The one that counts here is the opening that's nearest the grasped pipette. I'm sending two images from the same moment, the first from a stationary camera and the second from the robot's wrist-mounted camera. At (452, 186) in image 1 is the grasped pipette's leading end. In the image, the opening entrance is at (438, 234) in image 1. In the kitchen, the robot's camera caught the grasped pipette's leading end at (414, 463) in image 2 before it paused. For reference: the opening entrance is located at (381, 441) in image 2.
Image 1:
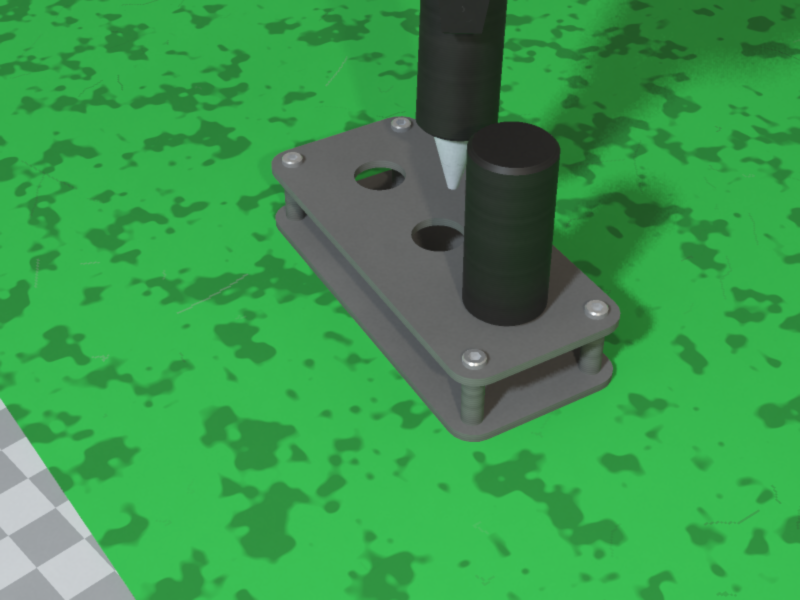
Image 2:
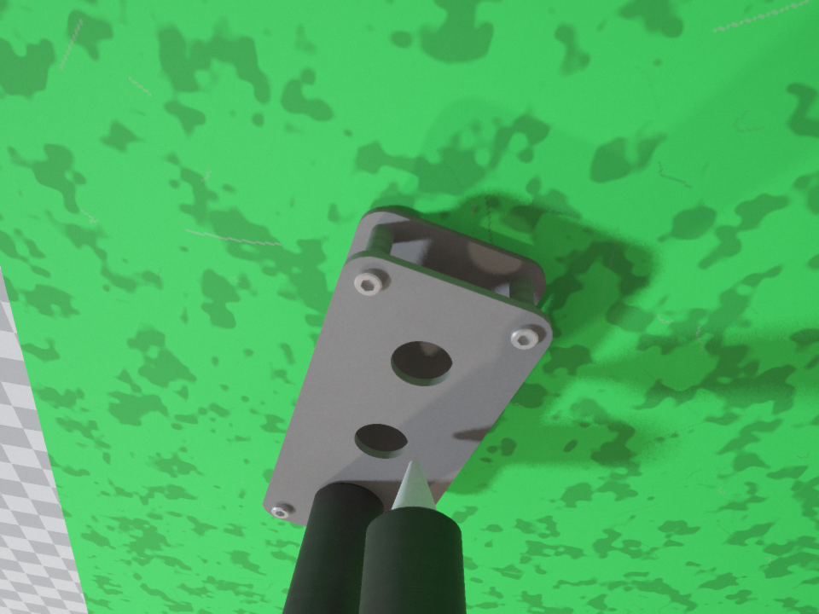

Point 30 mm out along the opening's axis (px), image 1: (440, 125)
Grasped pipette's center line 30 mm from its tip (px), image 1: (459, 69)
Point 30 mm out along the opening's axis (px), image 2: (357, 566)
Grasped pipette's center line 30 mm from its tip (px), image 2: (413, 601)
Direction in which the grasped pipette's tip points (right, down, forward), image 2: [0.02, -0.59, 0.81]
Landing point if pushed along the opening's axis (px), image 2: (418, 436)
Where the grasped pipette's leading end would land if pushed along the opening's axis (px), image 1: (452, 212)
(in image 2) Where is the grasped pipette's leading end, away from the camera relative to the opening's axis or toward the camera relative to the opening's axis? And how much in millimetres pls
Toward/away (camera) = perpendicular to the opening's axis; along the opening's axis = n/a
Toward, 4 mm
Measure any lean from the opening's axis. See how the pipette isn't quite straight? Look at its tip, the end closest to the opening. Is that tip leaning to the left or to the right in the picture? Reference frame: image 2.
Left
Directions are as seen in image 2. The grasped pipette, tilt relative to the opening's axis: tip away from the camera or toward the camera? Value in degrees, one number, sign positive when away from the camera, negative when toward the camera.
3
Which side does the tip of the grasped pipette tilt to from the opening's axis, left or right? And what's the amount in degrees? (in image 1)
Left, 2°
